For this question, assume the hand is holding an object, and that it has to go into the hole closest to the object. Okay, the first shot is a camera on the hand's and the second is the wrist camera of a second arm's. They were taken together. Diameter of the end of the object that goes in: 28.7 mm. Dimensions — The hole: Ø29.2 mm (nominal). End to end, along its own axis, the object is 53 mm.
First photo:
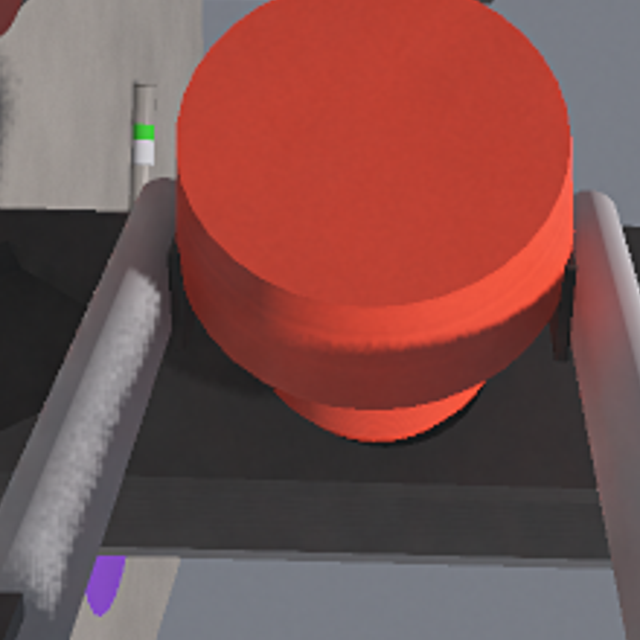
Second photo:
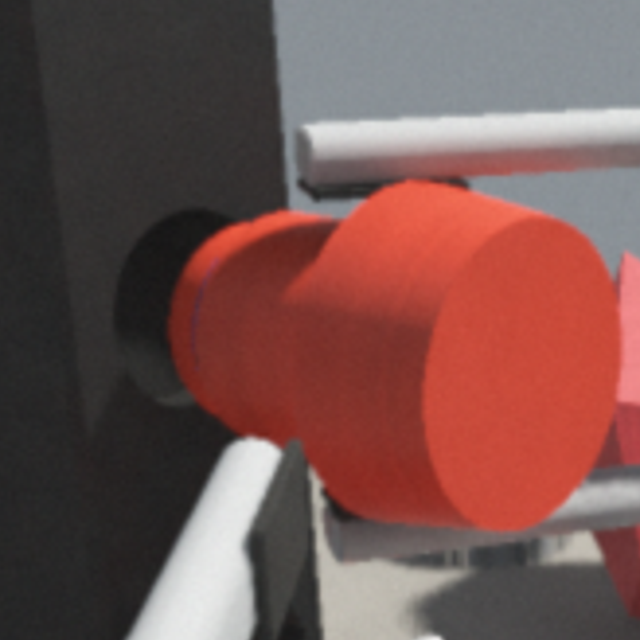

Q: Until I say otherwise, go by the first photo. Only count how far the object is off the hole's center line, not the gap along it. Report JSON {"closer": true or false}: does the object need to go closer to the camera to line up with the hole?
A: {"closer": false}
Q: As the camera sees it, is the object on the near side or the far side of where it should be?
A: the near side
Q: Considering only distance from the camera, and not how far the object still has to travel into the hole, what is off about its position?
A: It is too close to the camera
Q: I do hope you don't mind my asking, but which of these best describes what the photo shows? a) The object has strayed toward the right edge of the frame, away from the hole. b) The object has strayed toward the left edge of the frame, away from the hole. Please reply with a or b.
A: b
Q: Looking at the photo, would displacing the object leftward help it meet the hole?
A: No
